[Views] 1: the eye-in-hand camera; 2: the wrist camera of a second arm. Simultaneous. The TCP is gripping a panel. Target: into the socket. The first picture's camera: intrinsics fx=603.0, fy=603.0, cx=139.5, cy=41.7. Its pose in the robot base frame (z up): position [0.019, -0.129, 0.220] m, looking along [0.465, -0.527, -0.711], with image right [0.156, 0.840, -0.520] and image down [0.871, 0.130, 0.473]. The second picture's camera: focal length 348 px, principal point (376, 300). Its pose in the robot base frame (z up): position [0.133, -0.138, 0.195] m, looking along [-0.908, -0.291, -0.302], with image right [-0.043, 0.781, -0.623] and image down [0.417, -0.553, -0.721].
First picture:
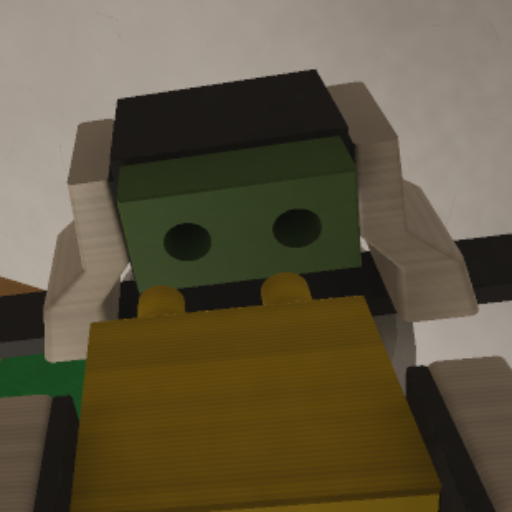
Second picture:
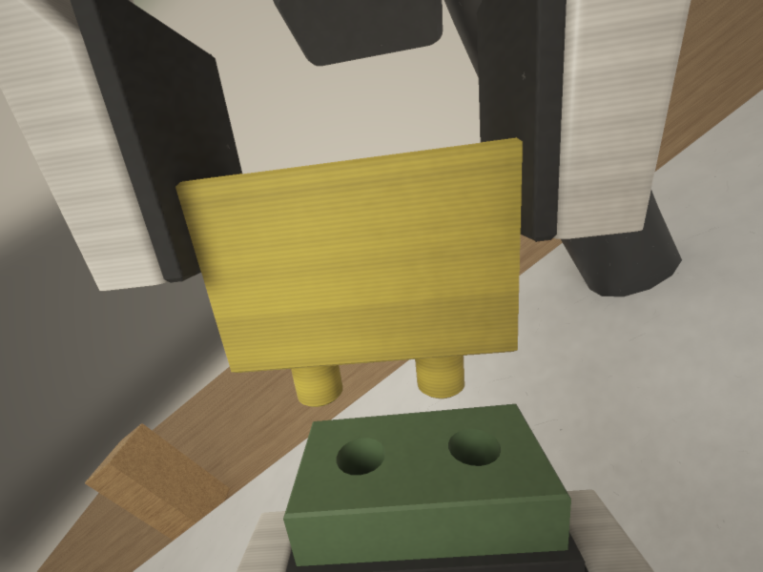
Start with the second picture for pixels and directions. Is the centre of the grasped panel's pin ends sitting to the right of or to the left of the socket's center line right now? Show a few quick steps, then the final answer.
Leading end at (380, 391), socket at (416, 450)
Gap along the axis ≈ 11.2 mm
Pushed straight in, it lands at (389, 453)
Its miss has a component of 27.8 px to the left
Scale that way ≈ 6.47 px/mm
Offset = 27.8 / 6.47 = 4.3 mm
=> Left
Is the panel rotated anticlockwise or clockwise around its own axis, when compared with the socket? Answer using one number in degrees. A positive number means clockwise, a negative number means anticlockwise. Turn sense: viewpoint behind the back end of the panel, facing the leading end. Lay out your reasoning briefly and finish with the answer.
Across its leading end, its midline runs from (300, 396) to (463, 385)
Matched to the socket, that would run from (299, 398) to (463, 384)
So it's rolled about 2° clockwise
=> 2
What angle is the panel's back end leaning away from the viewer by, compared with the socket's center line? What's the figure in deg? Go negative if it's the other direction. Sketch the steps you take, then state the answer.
If it were straight, the panel would be seen about 57° from end-on
It's seen about 56° from end-on
Its back end leans 57 - 56 = 1° toward the viewer, so its leading end points away from the viewer
=> -1
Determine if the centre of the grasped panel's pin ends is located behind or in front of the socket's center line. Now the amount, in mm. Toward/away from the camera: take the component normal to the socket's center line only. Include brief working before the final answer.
The second picture: leading end at (380, 391), socket at (416, 450)
The first picture: leading end at (222, 293), socket at (241, 235)
Let g be the gap along the axis, d the offset away from the second picture's camera, and s the offset to the right in the second picture
s ≈ -4.3 mm
In the second picture it looks 8.2 mm out along the axis: 0.74 g + 0.68 d + 0.03 s = 8.2
In the first picture it looks 7.3 mm out along the axis: 0.66 g - 0.75 d - 0.01 s = 7.3
Solving: g = 11.1 mm, d = 0.1 mm
=> 0.1 mm behind
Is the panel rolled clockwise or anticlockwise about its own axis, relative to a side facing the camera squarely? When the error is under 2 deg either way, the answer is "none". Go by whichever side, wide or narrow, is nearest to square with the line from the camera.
Clockwise
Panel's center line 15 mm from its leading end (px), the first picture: (235, 391)
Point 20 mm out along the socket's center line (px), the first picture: (262, 342)
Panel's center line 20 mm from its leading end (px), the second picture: (361, 256)
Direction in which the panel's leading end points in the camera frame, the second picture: [0.12, 0.93, 0.34]
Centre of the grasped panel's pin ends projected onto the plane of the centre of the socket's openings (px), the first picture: (215, 239)
